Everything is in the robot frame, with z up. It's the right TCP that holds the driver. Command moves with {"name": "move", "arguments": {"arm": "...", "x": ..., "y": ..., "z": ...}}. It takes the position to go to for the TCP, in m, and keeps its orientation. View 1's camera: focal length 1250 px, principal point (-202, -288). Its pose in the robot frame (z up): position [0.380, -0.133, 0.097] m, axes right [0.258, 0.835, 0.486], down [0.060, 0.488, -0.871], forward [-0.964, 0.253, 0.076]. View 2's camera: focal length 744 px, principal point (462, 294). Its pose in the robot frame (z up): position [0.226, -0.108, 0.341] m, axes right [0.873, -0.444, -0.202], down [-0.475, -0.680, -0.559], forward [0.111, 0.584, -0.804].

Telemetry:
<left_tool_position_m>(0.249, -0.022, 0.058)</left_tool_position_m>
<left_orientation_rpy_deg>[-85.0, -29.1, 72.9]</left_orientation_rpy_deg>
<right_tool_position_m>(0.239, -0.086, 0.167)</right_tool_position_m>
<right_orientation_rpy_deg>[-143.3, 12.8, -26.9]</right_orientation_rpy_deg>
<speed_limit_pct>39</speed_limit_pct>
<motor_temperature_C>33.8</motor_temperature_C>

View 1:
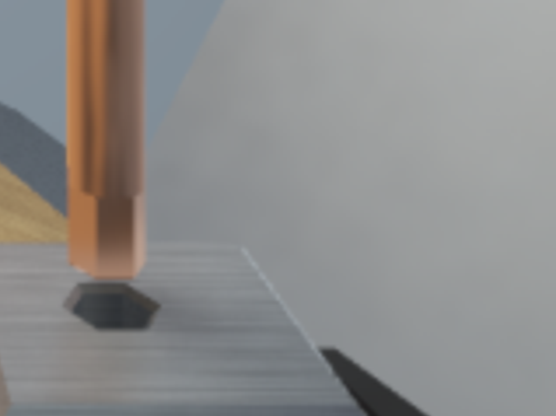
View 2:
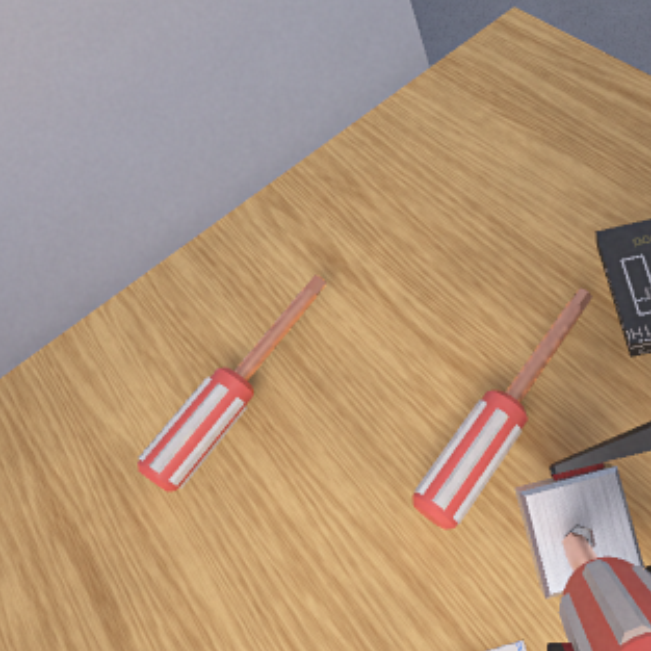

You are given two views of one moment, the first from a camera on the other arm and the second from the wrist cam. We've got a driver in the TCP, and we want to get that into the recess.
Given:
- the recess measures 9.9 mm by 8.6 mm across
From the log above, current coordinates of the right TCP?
(0.239, -0.086, 0.167)

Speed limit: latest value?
39%
